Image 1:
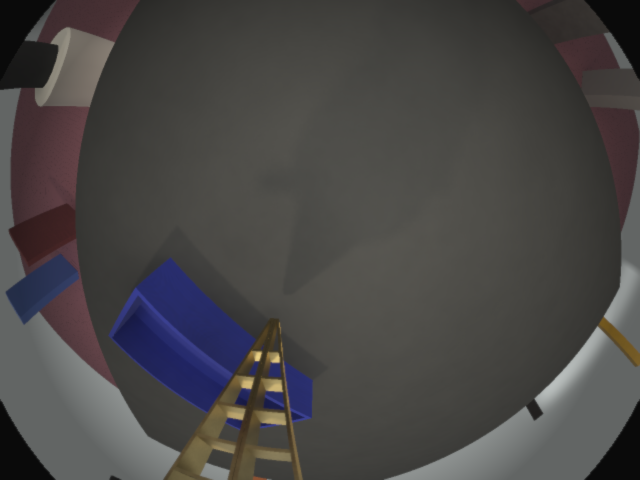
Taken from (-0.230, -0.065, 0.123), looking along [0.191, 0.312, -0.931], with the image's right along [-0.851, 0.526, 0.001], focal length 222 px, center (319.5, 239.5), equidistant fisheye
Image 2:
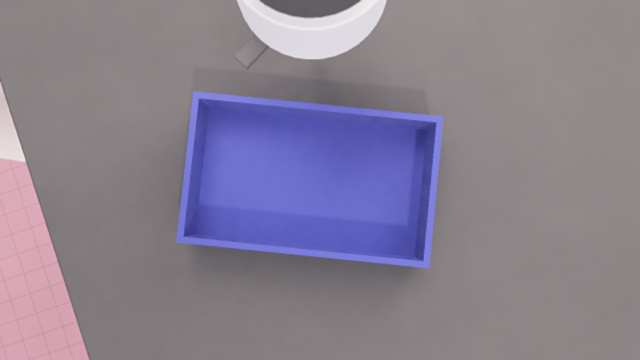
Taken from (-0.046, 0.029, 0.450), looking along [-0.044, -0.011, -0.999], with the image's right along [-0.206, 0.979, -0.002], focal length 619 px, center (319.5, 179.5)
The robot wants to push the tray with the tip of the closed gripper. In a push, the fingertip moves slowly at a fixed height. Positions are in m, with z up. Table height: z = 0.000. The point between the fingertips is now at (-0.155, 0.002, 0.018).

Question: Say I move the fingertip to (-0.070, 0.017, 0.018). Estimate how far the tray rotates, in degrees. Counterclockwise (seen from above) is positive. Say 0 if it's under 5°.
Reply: 0
